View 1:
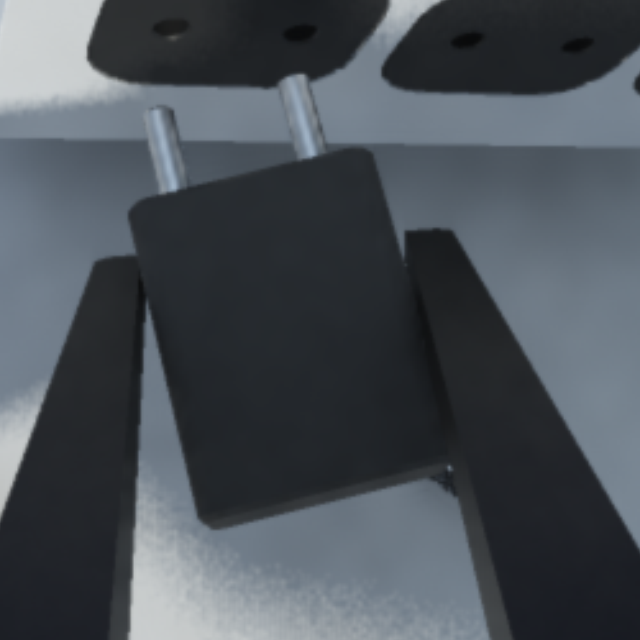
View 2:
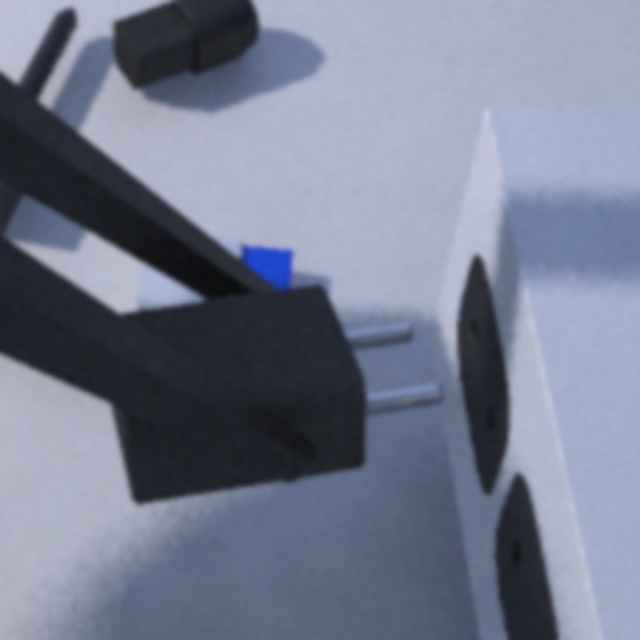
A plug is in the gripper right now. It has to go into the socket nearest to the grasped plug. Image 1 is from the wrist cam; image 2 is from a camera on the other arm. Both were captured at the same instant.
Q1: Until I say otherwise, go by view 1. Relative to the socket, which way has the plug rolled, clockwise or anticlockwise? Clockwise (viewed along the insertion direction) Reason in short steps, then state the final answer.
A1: Across its leading end, its midline runs from (142, 115) to (306, 75)
Matched to the socket, that would run from (143, 102) to (301, 87)
So it's rolled about 20° anticlockwise
So: Anticlockwise

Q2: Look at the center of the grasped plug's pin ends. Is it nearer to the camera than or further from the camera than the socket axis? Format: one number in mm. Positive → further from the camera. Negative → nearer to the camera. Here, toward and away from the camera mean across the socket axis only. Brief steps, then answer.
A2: View 1: leading end at (224, 95), socket at (236, 32)
View 2: leading end at (424, 360), socket at (481, 373)
Let g be the gap along the axis, d the offset away from view 1's camera, and s the offset to the right in view 1
s ≈ -2.8 mm
In view 1 it looks 8.1 mm out along the axis: 0.87 g + 0.49 d = 8.1
In view 2 it looks -2.7 mm across the axis (down is positive): 0.8 d + 0.6 s = -2.7
Solving: g = 10.0 mm, d = -1.3 mm
So: -1.3

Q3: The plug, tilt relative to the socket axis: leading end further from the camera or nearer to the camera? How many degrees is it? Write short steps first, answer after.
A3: If it were straight, the plug would be seen about 63° from end-on
It's seen about 67° from end-on
Its tail end leans 67 - 63 = 4° further from the camera, so its leading end points nearer to the camera
So: Nearer, 4 degrees

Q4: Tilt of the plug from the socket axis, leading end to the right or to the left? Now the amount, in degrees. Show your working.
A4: Leading end at (224, 95)
50 mm back along its center line: (316, 449)
If it were straight, that would be at (271, 454)
The difference has a component of 45.8 px to the right
At about 7.95 px/mm, that's 45.8 / 7.95 = 5.8 mm
Its tail end leans asin(5.8 / 50) = 7° that way, so its leading end points to the left
So: Left, 7 degrees

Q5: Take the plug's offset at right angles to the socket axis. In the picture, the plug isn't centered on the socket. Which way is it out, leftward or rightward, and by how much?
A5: Leftward, 2.8 mm

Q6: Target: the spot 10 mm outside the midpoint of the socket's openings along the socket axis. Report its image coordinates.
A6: (245, 96)

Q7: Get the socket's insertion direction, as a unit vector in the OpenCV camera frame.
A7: [-0.12, -0.94, 0.31]

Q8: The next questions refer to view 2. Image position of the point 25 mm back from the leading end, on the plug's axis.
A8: (290, 381)

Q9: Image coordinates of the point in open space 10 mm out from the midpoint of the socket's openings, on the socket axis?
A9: (427, 375)

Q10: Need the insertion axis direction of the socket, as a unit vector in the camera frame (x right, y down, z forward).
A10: [0.99, -0.02, 0.11]

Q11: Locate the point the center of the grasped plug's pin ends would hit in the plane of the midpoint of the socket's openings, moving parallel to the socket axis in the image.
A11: (479, 359)

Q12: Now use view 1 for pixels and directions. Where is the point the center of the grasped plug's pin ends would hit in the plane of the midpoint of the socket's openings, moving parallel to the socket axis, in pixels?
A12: (216, 30)

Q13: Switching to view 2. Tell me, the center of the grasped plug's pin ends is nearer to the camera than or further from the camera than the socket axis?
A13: Further

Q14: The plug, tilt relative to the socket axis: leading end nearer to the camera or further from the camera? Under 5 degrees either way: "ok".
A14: ok

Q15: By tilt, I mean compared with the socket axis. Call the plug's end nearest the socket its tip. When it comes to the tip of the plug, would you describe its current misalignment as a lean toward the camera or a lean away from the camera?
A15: Away
